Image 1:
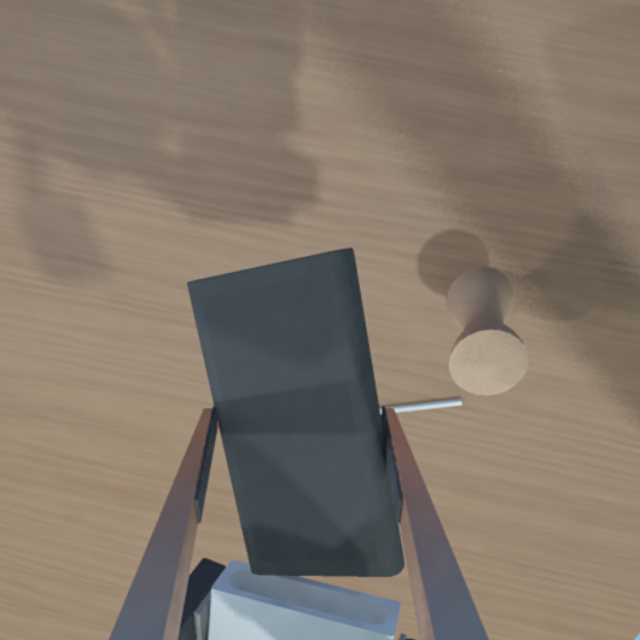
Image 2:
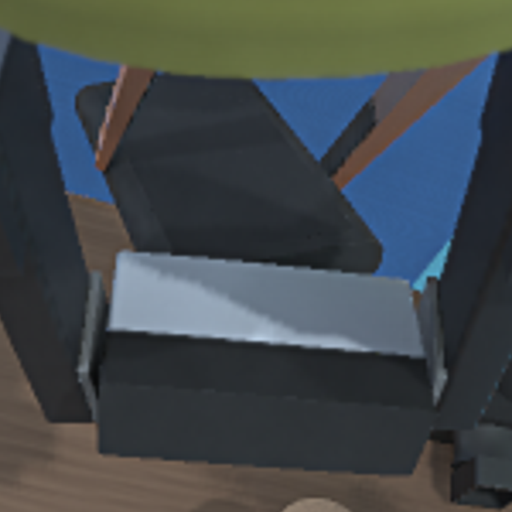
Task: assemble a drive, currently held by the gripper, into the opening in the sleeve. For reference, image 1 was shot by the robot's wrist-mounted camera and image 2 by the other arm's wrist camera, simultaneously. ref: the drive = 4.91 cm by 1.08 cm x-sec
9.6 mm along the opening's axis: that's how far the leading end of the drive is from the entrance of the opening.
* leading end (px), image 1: (325, 568)
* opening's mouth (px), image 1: (307, 595)
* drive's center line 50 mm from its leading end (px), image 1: (294, 409)
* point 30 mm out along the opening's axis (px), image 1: (319, 508)
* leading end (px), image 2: (276, 279)
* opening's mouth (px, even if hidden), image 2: (259, 300)
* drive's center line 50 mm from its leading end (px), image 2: (203, 158)
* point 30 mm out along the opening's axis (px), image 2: (256, 212)
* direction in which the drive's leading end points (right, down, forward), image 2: [0.35, 0.69, -0.63]
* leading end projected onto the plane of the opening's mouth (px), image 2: (278, 310)
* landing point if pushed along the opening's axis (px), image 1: (321, 595)
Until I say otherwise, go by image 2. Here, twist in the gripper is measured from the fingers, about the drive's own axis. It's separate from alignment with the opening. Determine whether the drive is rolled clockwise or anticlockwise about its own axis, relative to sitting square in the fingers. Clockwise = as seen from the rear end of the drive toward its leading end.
clockwise
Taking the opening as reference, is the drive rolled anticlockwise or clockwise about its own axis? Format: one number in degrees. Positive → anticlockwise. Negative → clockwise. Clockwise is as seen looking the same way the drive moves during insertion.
-7
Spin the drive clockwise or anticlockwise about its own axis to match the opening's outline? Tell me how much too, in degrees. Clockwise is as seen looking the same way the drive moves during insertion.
anticlockwise, 7°
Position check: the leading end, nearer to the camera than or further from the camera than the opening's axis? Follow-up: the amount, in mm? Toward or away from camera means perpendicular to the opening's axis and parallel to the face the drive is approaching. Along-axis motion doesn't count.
further, 2.8 mm
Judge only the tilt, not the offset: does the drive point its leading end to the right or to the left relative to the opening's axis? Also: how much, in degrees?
right, 19°
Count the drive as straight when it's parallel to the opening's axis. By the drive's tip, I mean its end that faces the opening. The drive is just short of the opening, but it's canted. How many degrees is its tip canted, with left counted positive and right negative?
-19°
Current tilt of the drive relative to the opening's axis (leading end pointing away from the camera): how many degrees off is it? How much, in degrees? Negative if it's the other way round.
1
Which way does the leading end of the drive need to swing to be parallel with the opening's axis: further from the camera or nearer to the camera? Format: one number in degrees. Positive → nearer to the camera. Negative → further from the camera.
1
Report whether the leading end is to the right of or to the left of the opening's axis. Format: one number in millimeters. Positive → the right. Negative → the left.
3.5
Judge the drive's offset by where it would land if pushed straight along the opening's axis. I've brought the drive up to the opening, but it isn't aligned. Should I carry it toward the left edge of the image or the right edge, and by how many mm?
The left edge, 3.5 mm
